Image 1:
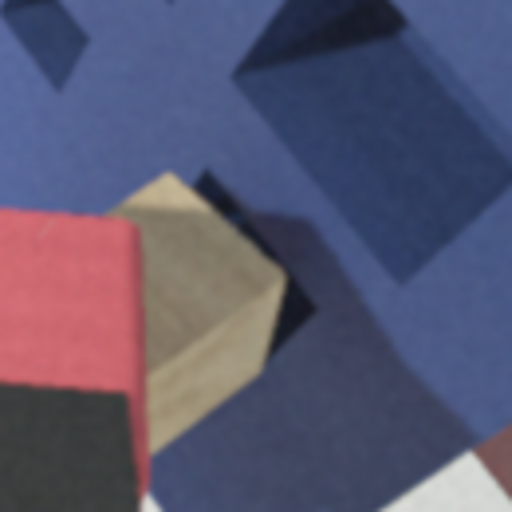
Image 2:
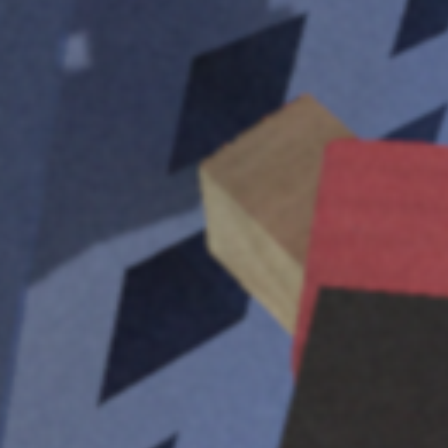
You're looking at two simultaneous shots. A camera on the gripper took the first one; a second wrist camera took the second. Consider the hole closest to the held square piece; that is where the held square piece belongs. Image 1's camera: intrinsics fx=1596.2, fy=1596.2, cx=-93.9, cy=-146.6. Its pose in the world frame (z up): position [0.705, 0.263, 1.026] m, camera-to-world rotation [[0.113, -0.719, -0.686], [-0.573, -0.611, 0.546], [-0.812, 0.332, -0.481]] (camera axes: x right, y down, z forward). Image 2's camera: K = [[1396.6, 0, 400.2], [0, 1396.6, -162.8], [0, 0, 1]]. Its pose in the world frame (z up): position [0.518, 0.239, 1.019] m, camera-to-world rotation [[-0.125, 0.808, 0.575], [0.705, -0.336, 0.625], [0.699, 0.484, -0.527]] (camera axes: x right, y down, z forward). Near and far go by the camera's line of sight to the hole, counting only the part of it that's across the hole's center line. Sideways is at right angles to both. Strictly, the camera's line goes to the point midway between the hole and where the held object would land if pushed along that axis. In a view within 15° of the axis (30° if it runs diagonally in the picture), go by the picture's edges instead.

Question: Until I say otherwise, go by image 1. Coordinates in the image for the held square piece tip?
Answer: (220, 268)
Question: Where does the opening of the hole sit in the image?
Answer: (230, 272)
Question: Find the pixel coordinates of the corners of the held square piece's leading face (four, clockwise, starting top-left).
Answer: (180, 179), (283, 272), (261, 356), (164, 264)
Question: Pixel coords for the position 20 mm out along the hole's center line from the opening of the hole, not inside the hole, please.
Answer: (22, 405)
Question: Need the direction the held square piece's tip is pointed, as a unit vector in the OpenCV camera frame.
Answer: [0.80, -0.37, 0.47]
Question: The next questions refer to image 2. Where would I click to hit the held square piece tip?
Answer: (254, 167)
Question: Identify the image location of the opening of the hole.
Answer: (238, 92)
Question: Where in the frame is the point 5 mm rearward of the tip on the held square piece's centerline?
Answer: (292, 204)
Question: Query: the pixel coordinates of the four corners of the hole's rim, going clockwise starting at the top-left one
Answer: (191, 57), (309, 10), (279, 123), (166, 177)
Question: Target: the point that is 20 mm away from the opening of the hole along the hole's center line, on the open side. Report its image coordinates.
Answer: (408, 247)
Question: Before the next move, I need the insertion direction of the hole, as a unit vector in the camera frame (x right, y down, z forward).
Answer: [-0.70, -0.48, 0.53]
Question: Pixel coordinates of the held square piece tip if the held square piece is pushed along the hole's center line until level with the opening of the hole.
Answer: (225, 140)
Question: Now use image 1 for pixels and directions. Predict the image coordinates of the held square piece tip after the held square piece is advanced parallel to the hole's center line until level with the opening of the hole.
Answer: (257, 244)
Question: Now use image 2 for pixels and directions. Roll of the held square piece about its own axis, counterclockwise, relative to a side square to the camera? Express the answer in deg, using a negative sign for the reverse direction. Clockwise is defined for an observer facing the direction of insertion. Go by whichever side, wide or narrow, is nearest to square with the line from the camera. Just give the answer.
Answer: -24
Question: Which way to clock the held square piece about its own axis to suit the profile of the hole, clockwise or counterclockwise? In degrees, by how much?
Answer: 16° clockwise
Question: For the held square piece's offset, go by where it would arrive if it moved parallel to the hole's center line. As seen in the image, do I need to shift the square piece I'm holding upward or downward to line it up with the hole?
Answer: upward
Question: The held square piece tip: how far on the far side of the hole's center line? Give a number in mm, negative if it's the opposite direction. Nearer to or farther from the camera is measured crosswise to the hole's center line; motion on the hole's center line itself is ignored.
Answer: 3.8
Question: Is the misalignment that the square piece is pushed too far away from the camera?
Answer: Yes
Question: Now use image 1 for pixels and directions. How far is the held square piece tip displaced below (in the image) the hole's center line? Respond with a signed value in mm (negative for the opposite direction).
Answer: -0.6
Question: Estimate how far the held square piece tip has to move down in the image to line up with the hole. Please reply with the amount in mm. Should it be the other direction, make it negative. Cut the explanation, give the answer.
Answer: 0.6
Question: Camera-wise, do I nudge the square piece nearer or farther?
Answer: farther
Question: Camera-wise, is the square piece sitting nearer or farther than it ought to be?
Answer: nearer
